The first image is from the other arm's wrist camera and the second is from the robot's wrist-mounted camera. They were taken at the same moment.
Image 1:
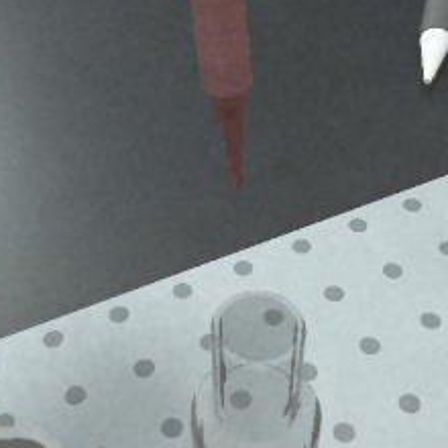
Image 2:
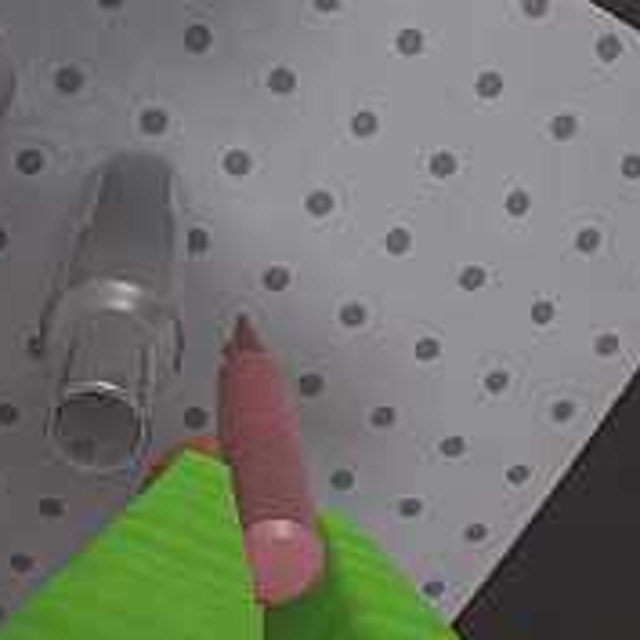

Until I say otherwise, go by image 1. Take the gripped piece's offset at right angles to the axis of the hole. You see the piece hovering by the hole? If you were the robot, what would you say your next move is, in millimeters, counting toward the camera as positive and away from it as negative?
+28.2 mm
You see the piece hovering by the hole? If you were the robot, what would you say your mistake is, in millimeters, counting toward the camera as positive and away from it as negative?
-28.2 mm
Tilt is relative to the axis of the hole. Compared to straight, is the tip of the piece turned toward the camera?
Yes
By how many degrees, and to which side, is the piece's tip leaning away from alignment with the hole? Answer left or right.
5 degrees, right
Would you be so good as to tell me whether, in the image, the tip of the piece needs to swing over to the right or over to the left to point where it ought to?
It needs to swing 5° over to the left.
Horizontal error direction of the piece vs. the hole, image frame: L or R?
L
